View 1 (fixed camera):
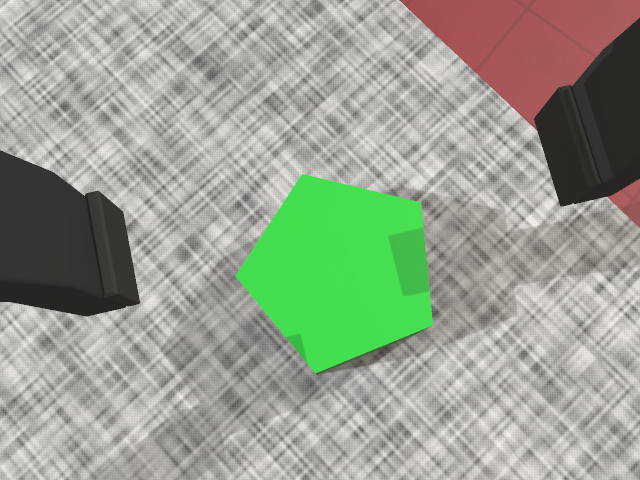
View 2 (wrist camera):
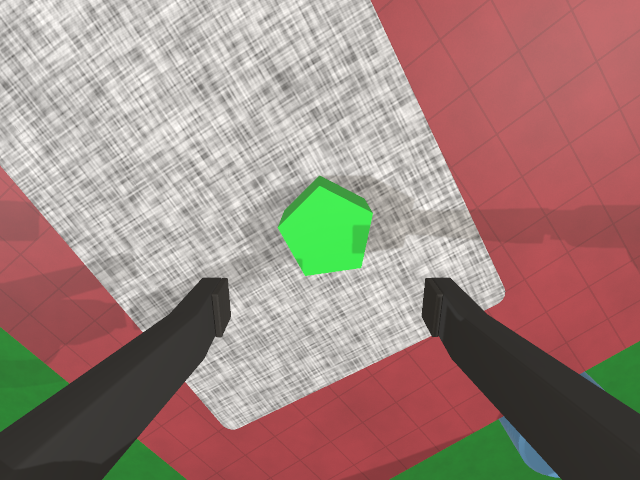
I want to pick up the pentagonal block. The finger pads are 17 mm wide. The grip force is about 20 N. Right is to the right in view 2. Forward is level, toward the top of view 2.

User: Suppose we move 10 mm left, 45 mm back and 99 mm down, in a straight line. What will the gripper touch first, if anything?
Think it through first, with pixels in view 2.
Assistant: Path of the gripper's tip: [326, 297] to [309, 288]
Height above the table: 120 mm to 22 mm
Nothing is in the way.
Answer: Nothing

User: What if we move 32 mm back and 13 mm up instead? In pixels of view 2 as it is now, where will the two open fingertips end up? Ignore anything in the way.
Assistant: [228, 387] and [424, 387]

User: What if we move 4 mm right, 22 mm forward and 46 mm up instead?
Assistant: [196, 304] and [498, 304]

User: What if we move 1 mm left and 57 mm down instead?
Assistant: [252, 248] and [392, 248]

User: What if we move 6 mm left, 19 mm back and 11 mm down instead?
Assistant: [226, 323] and [399, 323]

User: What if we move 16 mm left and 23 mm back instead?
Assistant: [196, 346] and [380, 346]

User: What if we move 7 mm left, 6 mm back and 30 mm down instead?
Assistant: [231, 278] and [390, 278]

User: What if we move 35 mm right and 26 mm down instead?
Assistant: [318, 270] and [481, 270]
